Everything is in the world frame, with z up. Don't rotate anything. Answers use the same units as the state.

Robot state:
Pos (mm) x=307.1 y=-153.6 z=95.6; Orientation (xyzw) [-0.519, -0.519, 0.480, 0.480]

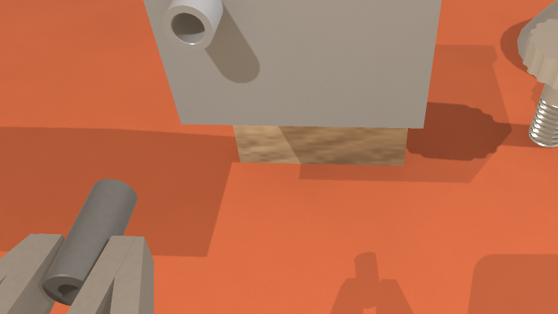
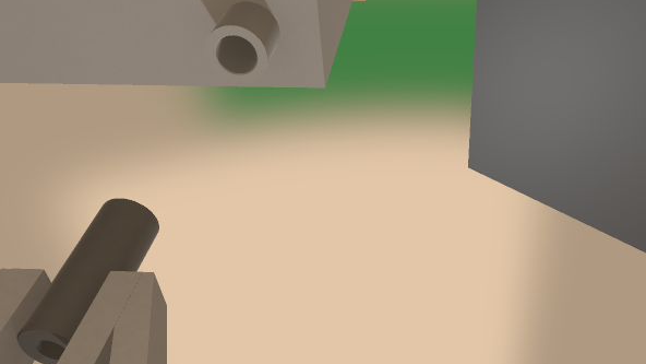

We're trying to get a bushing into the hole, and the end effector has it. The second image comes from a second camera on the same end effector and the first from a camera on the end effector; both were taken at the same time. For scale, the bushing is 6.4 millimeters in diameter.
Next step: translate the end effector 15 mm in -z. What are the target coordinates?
x=307.1 y=-153.6 z=80.6
